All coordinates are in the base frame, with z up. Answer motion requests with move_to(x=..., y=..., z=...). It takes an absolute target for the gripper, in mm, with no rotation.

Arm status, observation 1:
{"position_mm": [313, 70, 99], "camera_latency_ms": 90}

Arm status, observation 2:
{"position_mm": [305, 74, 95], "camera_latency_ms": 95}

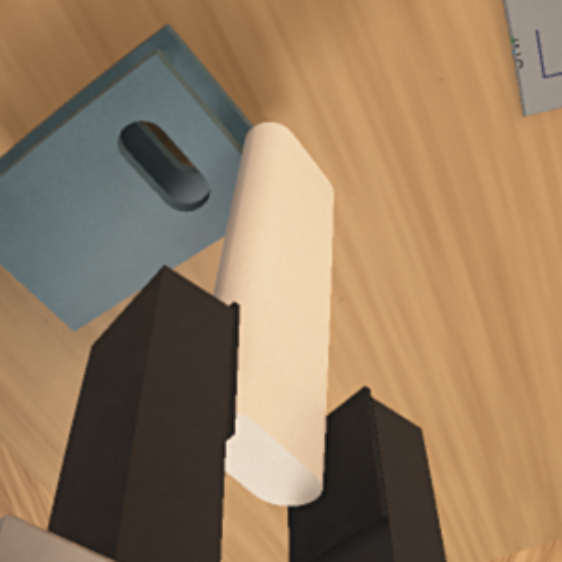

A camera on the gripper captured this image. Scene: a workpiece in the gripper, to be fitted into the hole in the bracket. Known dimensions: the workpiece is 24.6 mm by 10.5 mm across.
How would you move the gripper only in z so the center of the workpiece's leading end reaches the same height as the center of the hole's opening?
move_to(x=305, y=74, z=90)
